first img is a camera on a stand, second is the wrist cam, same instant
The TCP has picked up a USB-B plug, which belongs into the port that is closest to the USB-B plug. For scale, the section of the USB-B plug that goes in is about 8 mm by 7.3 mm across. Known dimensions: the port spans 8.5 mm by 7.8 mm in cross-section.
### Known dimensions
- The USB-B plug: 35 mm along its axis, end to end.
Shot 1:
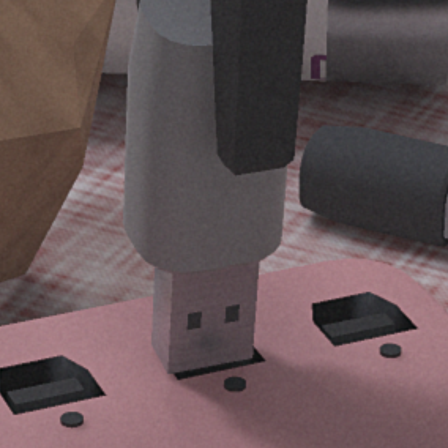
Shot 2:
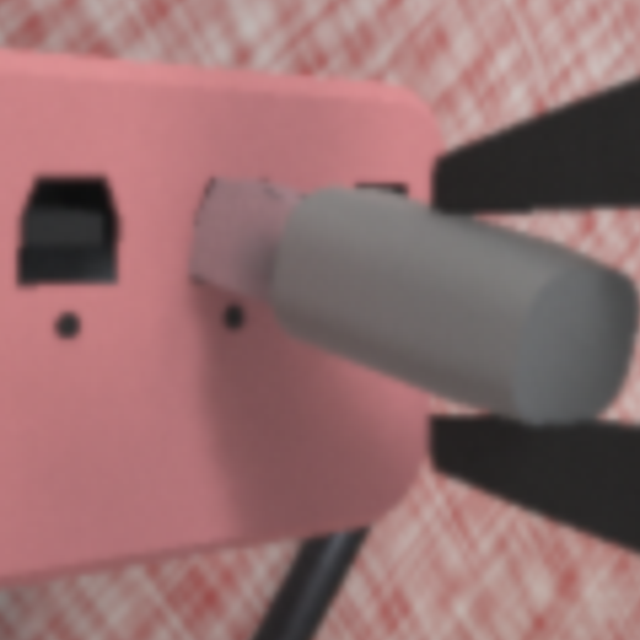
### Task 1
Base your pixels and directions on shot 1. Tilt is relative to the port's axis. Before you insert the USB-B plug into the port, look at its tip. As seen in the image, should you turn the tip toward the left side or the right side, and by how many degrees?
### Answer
The right side, 2.4 degrees

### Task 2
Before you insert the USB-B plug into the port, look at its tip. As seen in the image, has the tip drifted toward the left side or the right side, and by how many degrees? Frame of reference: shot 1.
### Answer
The left side, 2.4 degrees

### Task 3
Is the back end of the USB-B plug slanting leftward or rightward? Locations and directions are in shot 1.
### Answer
It slants rightward.

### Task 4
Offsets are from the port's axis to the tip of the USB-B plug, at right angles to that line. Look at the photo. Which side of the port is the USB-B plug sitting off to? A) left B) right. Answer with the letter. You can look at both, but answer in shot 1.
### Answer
A

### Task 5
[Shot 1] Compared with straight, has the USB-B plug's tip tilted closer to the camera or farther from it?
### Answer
Farther from the camera.
